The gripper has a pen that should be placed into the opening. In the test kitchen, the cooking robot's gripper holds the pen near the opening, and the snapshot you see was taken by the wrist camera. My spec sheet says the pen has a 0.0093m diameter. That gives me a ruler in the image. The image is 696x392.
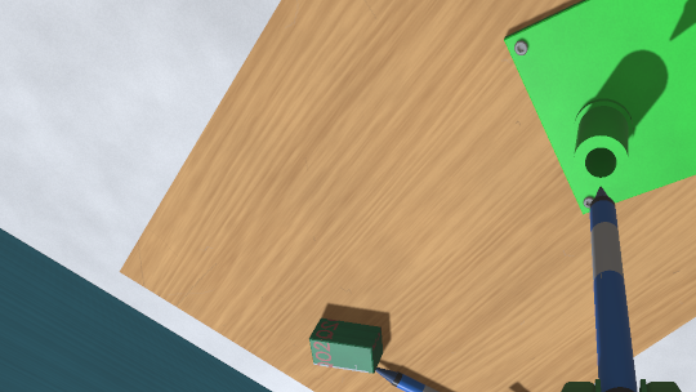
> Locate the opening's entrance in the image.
[600, 162]
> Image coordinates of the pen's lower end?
[600, 187]
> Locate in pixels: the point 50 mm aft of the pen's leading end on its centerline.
[606, 258]
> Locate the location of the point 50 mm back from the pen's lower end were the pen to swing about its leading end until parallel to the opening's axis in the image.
[595, 260]
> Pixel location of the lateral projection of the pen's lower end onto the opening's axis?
[598, 188]
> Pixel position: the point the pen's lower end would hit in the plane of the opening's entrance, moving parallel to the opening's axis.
[602, 161]
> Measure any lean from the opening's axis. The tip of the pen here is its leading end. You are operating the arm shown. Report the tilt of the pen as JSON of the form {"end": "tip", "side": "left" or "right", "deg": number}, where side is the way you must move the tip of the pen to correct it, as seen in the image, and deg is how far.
{"end": "tip", "side": "right", "deg": 4}
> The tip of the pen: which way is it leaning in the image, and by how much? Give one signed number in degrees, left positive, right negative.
4°
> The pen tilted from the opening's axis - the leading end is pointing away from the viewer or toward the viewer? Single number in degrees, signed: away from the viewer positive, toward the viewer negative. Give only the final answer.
1
